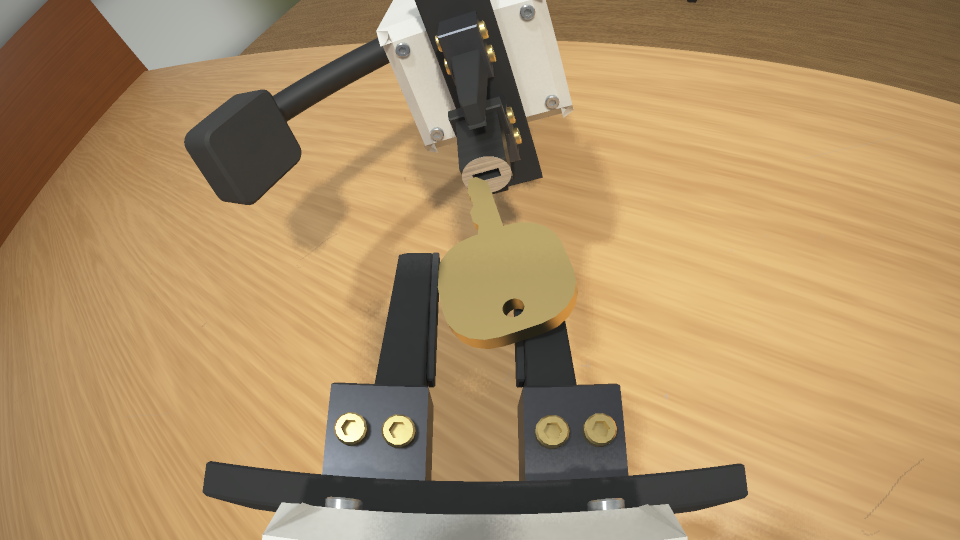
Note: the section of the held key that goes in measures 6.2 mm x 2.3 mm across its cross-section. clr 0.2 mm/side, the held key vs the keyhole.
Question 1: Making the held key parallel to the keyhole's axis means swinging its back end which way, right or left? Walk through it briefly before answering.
Tip at (473, 181)
30 mm back along its center line: (503, 276)
If it were straight, that would be at (484, 286)
The difference has a component of 20.2 px right
At about 5.13 px/mm, that's 20.2 / 5.13 = 3.9 mm
Its back end leans asin(3.9 / 30) = 7° that way, so its tip points left
=> left
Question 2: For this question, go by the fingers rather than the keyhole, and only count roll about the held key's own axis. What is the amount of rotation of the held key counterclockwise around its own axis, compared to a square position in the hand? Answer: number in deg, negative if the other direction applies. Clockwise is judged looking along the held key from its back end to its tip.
15
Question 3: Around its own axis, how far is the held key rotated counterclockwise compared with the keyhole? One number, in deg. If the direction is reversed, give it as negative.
-3
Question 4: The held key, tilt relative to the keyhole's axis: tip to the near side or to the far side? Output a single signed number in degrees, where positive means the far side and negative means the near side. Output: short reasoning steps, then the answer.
Tip at (473, 181)
30 mm back along its center line: (503, 276)
If it were straight, that would be at (484, 286)
The difference has a component of 6.8 px to the near side
At about 2.97 px/mm, that's 6.8 / 2.97 = 2.3 mm
Its back end leans asin(2.3 / 30) = 4° that way, so its tip points to the far side
=> 4
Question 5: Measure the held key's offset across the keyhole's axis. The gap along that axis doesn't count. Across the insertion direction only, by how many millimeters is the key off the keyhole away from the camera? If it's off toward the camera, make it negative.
-3.0 mm
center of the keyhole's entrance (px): (486, 175)
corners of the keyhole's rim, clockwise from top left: (472, 174), (498, 167), (501, 175), (475, 182)
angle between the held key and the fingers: 16°
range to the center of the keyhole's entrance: 12.6 cm
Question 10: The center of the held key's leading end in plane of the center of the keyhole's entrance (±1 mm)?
no
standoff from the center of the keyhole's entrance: 4.9 mm
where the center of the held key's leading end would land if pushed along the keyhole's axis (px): (471, 167)
